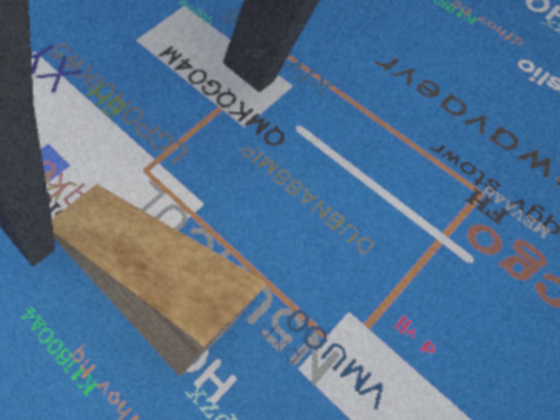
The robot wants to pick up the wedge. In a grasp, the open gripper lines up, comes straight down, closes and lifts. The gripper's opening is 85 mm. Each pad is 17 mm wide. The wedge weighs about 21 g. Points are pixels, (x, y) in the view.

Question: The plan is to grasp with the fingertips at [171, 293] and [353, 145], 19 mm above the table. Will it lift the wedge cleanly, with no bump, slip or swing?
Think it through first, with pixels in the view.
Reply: Way in: a finger hits the wedge at [198, 299].
Answer: No.
